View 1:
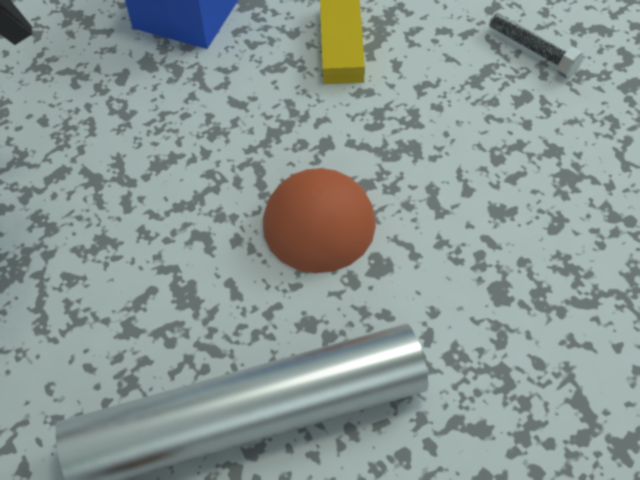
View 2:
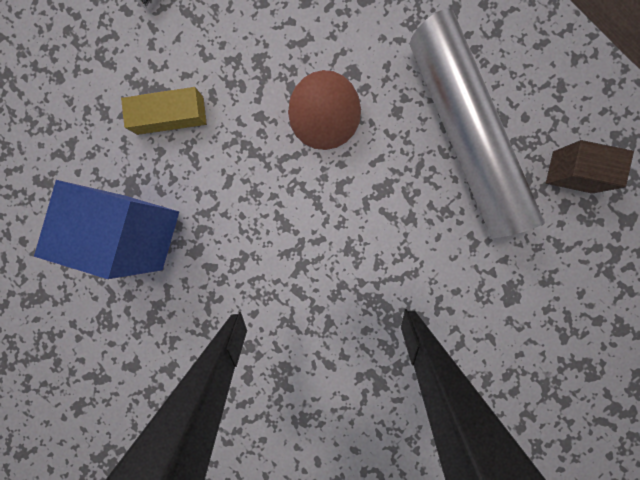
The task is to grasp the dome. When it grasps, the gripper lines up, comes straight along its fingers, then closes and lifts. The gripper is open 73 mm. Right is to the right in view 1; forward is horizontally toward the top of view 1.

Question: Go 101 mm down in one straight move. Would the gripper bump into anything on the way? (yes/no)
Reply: yes
